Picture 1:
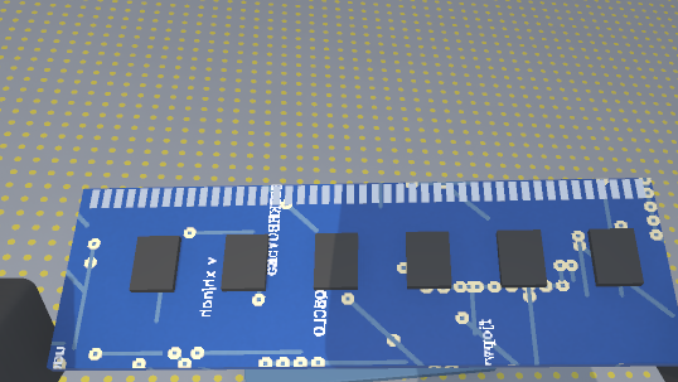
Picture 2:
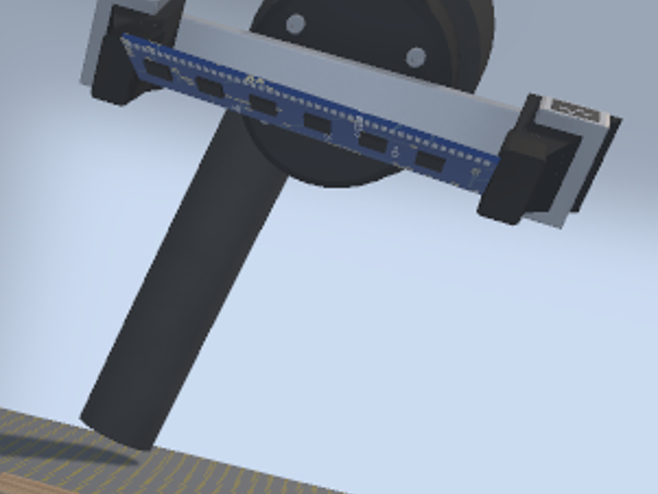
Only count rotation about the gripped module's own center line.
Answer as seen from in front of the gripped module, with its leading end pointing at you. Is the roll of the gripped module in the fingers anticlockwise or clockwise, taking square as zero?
Clockwise
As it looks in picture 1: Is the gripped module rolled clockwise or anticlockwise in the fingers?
Anticlockwise
